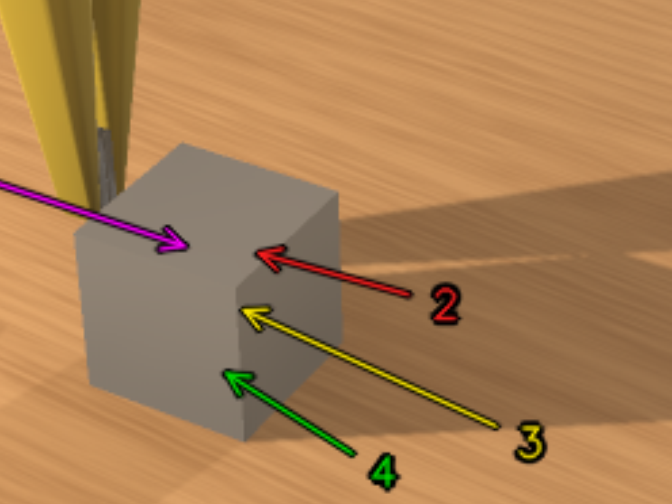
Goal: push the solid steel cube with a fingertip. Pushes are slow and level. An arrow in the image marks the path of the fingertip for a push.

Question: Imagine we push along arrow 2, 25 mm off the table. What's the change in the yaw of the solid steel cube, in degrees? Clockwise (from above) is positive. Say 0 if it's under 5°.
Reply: 0

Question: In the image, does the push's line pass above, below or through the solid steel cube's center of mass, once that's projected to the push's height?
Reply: Through it

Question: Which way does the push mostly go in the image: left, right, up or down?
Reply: left
